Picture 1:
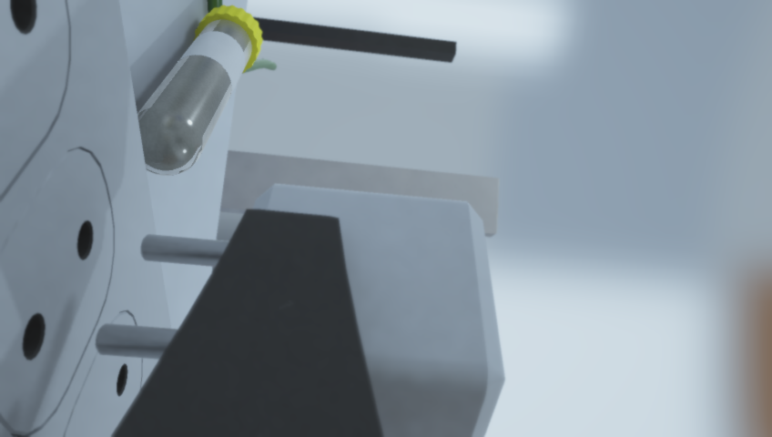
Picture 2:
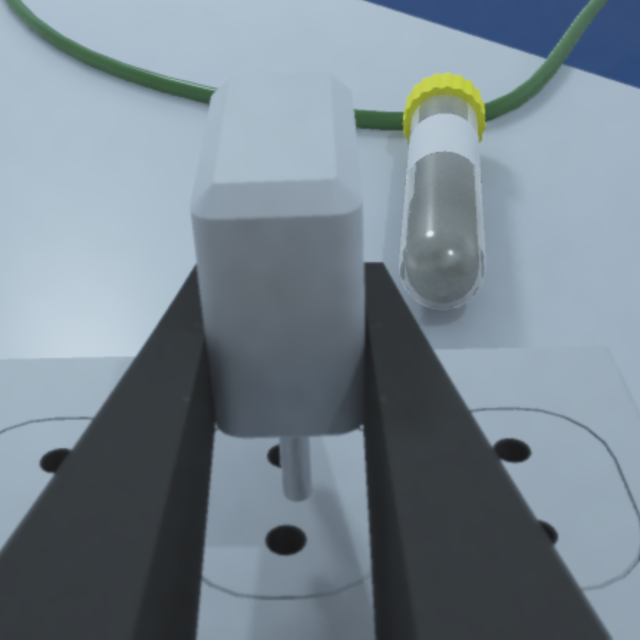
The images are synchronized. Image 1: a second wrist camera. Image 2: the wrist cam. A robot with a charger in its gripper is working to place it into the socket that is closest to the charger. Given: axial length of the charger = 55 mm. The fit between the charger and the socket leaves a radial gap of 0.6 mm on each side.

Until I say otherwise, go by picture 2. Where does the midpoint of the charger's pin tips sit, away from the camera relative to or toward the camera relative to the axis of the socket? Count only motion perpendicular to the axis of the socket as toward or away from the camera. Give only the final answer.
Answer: Away
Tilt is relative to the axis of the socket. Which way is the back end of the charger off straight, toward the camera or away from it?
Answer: Toward the camera, by 2°.
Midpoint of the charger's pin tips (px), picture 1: (124, 289)
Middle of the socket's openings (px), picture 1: (61, 284)
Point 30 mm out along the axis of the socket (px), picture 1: (269, 301)
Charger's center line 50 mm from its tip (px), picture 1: (450, 316)
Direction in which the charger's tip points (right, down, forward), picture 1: [-0.99, -0.09, -0.05]
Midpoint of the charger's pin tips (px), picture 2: (298, 449)
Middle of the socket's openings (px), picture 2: (285, 495)
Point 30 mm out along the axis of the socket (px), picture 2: (280, 340)
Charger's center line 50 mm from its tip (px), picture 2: (280, 158)
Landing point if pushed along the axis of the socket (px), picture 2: (299, 487)
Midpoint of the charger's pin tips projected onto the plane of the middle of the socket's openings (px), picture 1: (69, 284)
